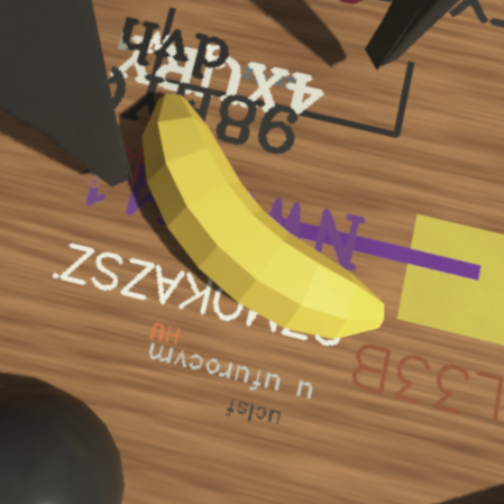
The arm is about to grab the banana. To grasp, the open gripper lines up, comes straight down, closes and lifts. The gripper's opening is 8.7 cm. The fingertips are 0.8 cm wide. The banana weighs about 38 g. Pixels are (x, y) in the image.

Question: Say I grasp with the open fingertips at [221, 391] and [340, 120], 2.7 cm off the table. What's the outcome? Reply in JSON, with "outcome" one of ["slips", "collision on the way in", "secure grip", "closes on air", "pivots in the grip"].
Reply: {"outcome": "closes on air"}
